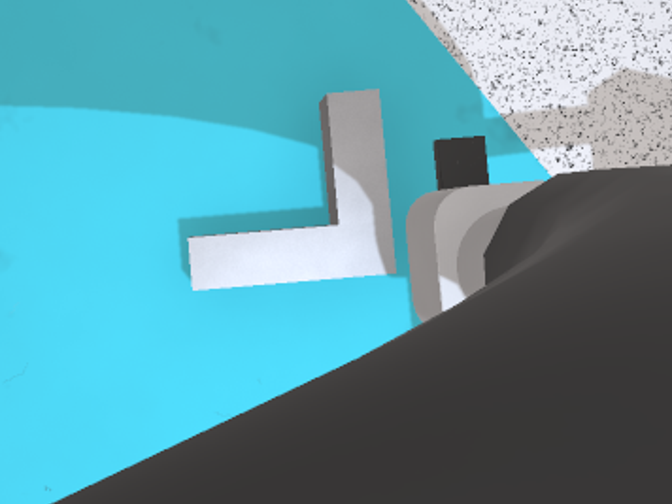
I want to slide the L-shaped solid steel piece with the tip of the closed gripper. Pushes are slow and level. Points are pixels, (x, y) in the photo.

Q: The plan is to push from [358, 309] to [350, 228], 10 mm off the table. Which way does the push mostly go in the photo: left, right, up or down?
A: up

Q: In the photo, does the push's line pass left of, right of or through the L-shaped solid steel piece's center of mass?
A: Right of it

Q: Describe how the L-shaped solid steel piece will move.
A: It slides, and turns counterclockwise by about 20° (seen from above).
